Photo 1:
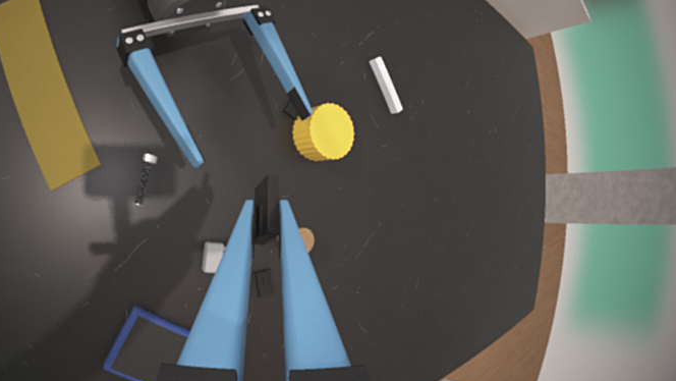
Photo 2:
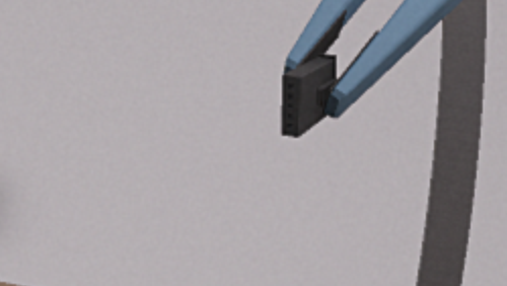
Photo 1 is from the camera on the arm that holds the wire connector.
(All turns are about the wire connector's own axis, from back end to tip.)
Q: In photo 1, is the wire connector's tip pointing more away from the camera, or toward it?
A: Away
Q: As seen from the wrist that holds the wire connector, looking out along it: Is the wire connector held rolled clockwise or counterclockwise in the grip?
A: Clockwise
